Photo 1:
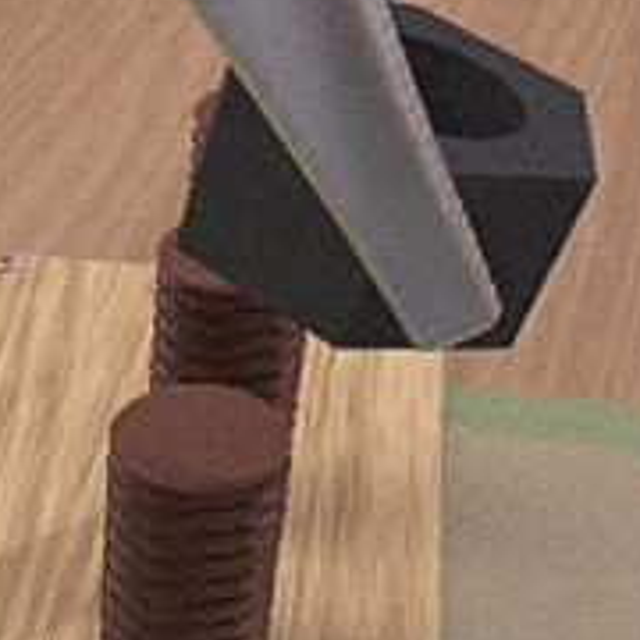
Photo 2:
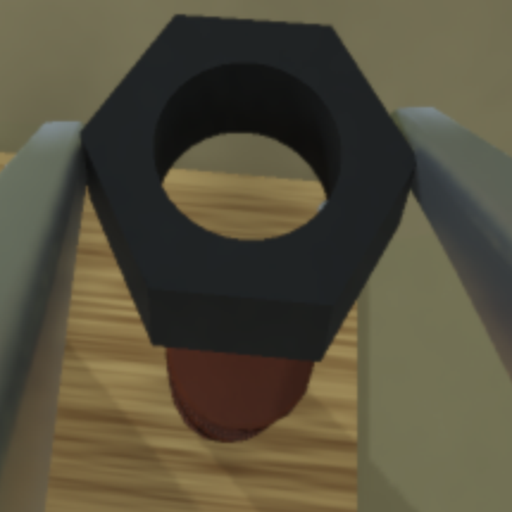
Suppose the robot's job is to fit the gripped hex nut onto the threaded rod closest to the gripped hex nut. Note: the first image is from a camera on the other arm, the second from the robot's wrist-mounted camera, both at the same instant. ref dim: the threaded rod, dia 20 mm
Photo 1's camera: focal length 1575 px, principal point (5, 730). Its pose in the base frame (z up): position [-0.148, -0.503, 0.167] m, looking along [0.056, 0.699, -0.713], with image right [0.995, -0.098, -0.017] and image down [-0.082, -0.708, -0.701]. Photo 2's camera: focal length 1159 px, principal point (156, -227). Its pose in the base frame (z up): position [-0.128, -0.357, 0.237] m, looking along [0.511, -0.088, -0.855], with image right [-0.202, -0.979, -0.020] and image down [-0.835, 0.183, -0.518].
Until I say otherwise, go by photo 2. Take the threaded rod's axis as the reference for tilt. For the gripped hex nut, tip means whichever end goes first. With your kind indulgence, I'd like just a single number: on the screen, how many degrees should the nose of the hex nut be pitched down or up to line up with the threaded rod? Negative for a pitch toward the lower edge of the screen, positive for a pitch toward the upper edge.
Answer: +13°
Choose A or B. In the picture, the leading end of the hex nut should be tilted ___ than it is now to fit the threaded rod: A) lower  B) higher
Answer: B
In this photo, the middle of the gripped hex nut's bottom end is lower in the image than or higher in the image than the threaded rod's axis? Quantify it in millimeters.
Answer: 12 mm higher
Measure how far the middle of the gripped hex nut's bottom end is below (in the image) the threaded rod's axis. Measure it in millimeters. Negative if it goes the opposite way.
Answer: -12
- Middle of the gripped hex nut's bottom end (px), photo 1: (346, 252)
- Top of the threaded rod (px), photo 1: (200, 431)
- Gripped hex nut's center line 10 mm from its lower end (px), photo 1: (385, 155)
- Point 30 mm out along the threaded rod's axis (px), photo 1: (223, 157)
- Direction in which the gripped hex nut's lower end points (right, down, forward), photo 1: [-0.21, 0.67, 0.71]
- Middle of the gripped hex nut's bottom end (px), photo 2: (242, 212)
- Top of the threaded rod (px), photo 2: (240, 344)
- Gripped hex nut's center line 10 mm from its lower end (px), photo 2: (245, 175)
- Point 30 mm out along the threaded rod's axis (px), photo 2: (252, 316)
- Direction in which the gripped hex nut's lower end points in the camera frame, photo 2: [0.03, 0.70, 0.72]
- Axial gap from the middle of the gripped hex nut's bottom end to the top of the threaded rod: 21 mm
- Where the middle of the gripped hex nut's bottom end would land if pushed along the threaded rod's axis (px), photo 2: (236, 242)
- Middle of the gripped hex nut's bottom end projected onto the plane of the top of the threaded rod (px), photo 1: (318, 436)
